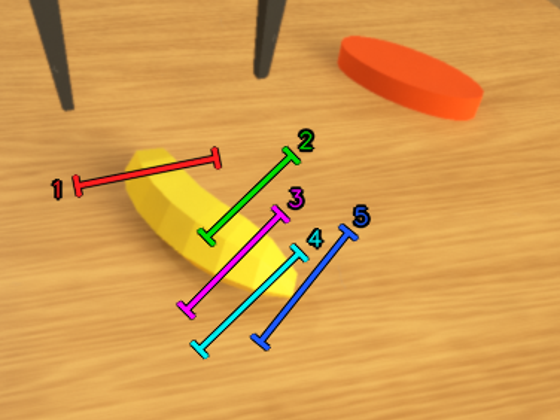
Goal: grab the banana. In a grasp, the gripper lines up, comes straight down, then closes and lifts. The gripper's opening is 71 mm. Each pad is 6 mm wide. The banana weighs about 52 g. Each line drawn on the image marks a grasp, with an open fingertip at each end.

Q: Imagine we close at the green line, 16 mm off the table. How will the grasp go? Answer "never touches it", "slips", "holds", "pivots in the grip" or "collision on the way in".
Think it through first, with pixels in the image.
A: Open fingertips: [206, 237] and [291, 155]
Way in: a finger hits the banana at [203, 216].
Answer: collision on the way in
